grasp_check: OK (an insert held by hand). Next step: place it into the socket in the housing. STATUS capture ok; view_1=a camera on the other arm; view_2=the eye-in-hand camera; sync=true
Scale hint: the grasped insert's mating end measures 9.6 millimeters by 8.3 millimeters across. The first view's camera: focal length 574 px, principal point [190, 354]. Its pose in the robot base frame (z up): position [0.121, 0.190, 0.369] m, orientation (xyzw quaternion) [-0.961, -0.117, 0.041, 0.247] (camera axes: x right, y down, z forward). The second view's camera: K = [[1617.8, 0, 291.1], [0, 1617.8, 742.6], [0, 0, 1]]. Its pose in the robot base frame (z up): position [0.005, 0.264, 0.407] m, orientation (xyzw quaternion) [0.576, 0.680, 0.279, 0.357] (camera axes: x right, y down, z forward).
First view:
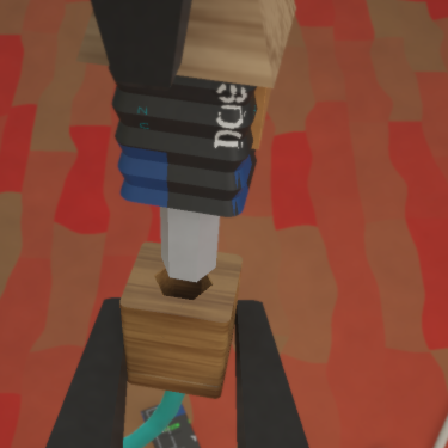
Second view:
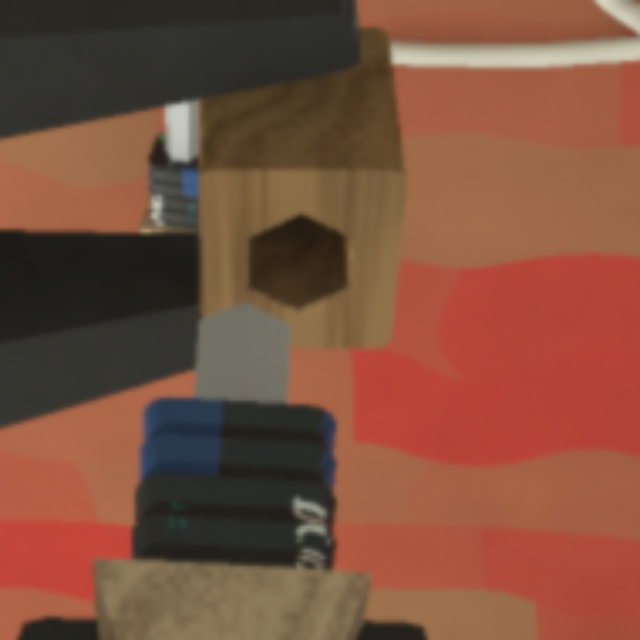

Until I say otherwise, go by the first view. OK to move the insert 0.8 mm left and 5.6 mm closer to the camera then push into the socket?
No. That move goes the wrong way. Swing the insert's back end 2.6° farther from the camera, pivoting on its tip. Twist it 2.0° counterclockwise, as seen from its back end. Shift the insert 0.8 mm left and 5.6 mm farther from the camera. Then slide it straight in.
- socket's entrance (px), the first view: [183, 279]
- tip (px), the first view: [188, 264]
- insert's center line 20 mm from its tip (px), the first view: [190, 162]
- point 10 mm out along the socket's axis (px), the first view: [184, 237]
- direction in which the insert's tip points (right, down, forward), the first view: [-0.02, 0.61, 0.80]
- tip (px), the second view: [244, 341]
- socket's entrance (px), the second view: [299, 264]
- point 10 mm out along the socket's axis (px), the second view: [303, 333]
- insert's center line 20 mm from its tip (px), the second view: [236, 496]
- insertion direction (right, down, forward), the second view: [-0.03, -0.81, 0.58]
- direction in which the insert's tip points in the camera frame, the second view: [0.02, -0.81, 0.59]
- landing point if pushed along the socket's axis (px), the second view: [242, 279]
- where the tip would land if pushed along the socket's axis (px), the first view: [187, 300]
